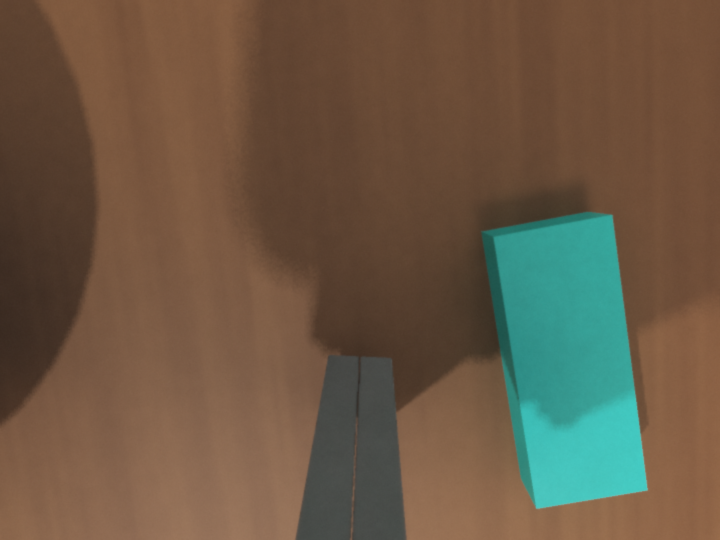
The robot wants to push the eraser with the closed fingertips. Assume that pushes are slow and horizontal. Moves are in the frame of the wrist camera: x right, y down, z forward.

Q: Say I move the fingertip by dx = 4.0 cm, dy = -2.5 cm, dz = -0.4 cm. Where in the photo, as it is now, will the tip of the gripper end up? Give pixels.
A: (579, 259)

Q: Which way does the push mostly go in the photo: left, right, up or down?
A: right

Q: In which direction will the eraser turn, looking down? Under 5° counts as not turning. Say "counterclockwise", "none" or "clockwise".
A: clockwise

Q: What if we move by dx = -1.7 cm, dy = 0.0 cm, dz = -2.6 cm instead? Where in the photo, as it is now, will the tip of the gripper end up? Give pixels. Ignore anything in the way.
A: (240, 434)

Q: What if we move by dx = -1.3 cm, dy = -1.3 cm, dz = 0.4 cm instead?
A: (292, 324)
